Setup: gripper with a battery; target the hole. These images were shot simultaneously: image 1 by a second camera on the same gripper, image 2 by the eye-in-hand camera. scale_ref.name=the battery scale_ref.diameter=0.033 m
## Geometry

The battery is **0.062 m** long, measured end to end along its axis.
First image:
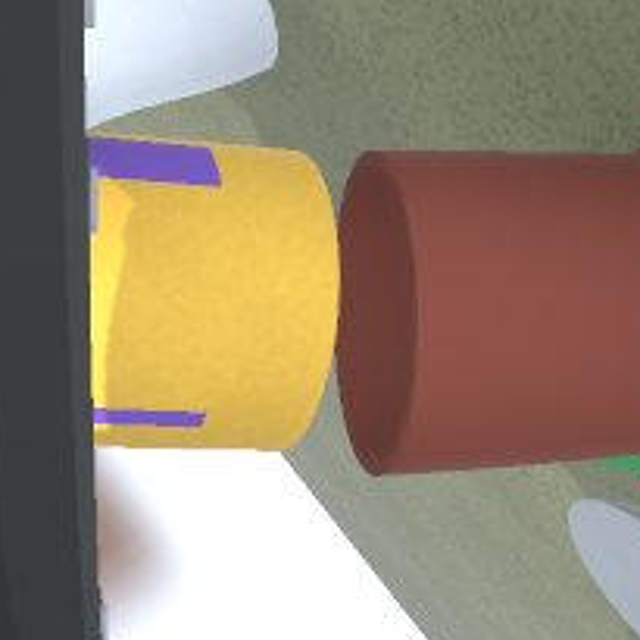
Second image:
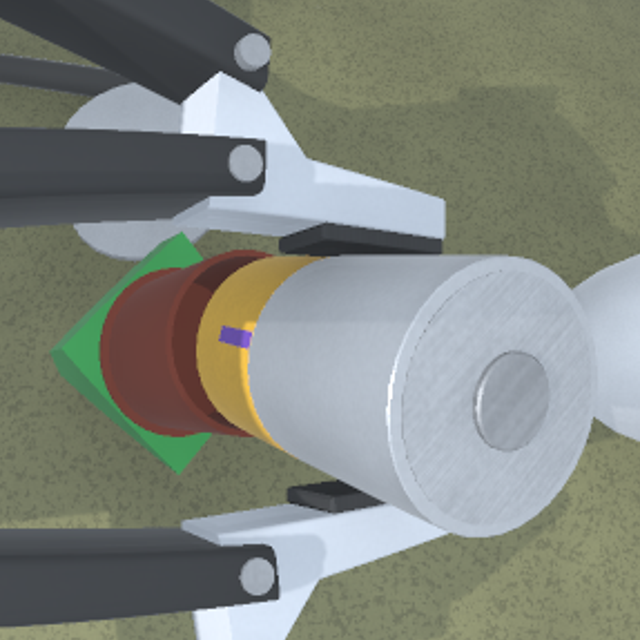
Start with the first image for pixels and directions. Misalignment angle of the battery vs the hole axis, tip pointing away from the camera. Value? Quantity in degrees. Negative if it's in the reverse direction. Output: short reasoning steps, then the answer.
If it were straight, the battery would be seen about 80° from end-on
It's seen about 71° from end-on
Its rear end leans 80 - 71 = 9° toward the camera, so its tip points away from the camera
Answer: +9
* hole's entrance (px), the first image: (368, 313)
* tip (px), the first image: (285, 300)
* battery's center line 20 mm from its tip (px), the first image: (106, 290)
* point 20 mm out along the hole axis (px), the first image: (191, 316)
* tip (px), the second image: (279, 347)
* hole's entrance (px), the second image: (251, 342)
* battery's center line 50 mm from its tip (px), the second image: (448, 386)
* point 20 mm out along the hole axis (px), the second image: (305, 336)
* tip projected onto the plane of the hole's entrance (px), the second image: (255, 349)
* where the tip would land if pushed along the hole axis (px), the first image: (368, 299)

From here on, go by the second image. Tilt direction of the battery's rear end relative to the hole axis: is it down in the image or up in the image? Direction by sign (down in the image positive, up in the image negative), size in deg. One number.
+8
